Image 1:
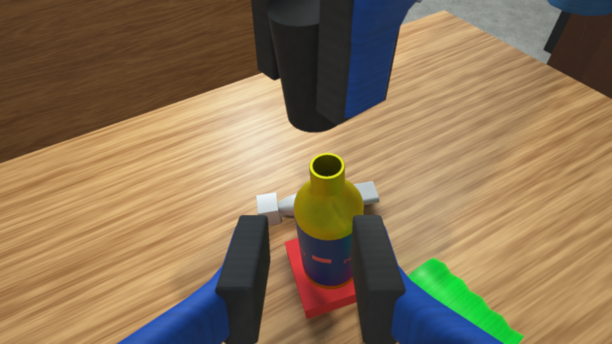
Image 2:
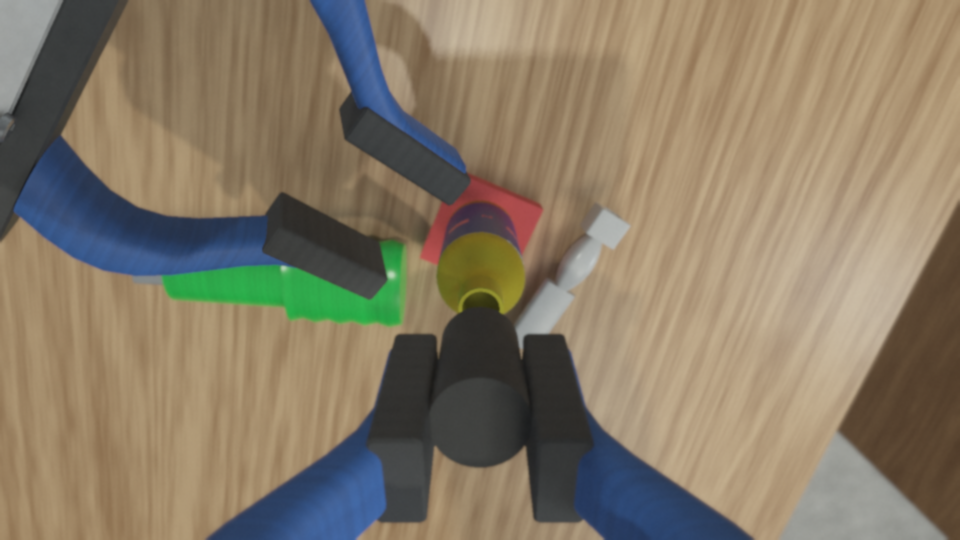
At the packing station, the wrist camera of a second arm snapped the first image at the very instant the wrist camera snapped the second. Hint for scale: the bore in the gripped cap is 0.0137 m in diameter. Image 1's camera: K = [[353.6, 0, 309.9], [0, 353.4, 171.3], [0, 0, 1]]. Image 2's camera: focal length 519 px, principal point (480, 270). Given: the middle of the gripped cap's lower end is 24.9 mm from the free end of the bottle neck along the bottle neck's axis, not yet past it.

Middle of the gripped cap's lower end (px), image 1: (316, 112)
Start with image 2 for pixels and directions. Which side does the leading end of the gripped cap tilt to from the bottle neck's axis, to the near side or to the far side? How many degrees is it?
3° to the far side
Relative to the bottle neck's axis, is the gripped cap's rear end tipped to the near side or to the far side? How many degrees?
3° to the near side
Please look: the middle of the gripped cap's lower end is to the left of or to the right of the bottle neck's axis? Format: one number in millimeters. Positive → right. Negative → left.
-0.2
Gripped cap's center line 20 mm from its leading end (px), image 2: (479, 391)
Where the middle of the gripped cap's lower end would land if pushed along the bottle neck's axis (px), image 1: (320, 170)
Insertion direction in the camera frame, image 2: [0.00, -0.34, 0.94]
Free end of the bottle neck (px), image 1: (327, 165)
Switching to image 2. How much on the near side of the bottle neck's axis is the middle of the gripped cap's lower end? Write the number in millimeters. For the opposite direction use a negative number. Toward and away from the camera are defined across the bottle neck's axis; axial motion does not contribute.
3.4
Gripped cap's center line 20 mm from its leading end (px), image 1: (309, 48)
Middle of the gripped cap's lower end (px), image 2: (479, 342)
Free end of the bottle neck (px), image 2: (480, 309)
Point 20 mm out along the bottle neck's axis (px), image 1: (325, 120)
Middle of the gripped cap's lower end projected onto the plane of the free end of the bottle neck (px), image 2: (479, 297)
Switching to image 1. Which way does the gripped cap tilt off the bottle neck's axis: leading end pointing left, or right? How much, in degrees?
2° right
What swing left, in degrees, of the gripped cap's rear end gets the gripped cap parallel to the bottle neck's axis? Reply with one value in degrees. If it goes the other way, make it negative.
-2
